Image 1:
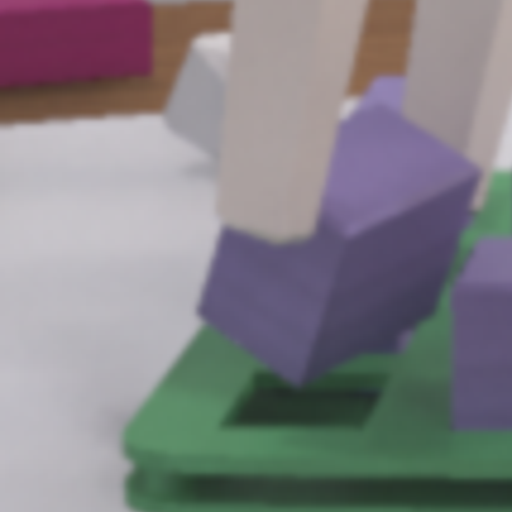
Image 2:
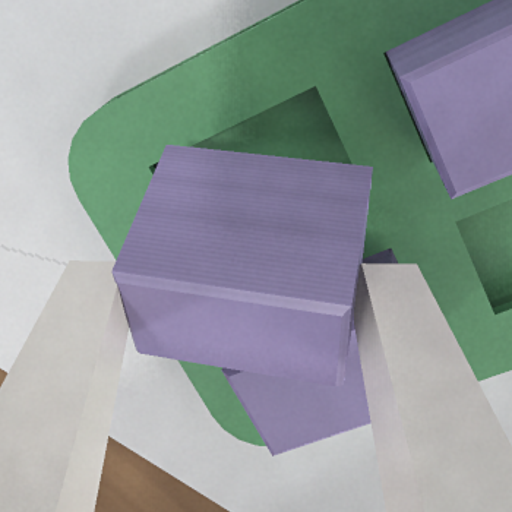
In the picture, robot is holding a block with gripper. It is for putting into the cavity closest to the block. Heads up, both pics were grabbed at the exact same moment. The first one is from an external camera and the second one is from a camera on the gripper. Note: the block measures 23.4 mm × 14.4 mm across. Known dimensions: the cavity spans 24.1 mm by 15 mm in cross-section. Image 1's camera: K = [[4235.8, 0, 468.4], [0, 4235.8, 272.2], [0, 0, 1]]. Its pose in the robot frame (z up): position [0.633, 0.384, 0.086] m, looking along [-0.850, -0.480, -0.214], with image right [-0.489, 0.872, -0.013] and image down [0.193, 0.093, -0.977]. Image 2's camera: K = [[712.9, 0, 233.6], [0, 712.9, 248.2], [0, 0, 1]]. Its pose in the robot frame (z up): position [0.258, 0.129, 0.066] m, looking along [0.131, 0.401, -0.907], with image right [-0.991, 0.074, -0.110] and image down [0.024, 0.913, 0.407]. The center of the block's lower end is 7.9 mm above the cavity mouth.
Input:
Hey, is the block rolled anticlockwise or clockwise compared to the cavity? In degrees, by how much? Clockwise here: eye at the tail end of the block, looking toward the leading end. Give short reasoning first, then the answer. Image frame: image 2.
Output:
Across its leading end, its midline runs from (181, 185) to (362, 207)
Matched to the cavity, that would run from (196, 215) to (353, 173)
So it's rolled about 28° clockwise
=> clockwise, 28°
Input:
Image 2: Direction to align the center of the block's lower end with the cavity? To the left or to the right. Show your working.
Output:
Leading end at (269, 196), cavity at (255, 178)
Gap along the axis ≈ 7.9 mm
Pushed straight in, it lands at (273, 175)
Its miss has a component of 17.0 px to the right
Scale that way ≈ 7.7 px/mm
Offset = 17.0 / 7.7 = 2.2 mm
=> left
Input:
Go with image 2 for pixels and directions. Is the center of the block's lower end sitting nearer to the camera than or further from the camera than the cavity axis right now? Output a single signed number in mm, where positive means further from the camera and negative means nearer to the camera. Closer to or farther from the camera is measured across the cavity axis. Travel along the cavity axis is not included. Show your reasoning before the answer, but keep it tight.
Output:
Image 2: leading end at (269, 196), cavity at (255, 178)
Image 1: leading end at (314, 321), cavity at (307, 399)
Let g be the gap along the axis, d the offset away from image 2's camera, and s the offset to the right in image 2
s ≈ 2.2 mm
In image 2 it looks 1.5 mm out along the axis: 0.33 g + 0.94 d - 0.03 s = 1.5
In image 1 it looks 8.2 mm out along the axis: 0.97 g - 0.18 d + 0.17 s = 8.2
Solving: g = 7.9 mm, d = -1.1 mm
=> -1.1
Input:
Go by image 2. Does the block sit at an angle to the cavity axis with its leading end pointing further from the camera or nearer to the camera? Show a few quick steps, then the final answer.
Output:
If it were straight, the block would be seen about 20° from end-on
It's seen about 47° from end-on
Its tail end leans 47 - 20 = 27° further from the camera, so its leading end points nearer to the camera
=> nearer
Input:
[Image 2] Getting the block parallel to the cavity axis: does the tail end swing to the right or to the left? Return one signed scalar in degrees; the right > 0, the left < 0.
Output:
2
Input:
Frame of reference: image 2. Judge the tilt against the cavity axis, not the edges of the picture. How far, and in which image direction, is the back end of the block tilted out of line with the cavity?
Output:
2° to the left
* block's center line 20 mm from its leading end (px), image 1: (364, 165)
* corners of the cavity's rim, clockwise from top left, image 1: (254, 371), (392, 373), (363, 429), (217, 427)
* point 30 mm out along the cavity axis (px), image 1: (300, 117)
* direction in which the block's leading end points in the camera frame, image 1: [-0.27, 0.80, 0.53]
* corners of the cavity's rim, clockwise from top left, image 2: (148, 166), (315, 85), (364, 191), (202, 261)
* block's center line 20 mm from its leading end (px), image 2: (231, 333)
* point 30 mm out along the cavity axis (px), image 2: (228, 282)
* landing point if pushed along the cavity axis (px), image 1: (316, 394)
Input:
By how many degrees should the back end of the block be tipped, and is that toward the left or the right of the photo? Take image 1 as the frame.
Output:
16°, toward the left.
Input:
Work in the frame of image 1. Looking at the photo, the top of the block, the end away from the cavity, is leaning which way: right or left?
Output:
right
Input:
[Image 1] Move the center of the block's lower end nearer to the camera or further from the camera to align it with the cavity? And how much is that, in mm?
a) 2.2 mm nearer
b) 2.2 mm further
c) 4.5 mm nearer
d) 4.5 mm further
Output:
a
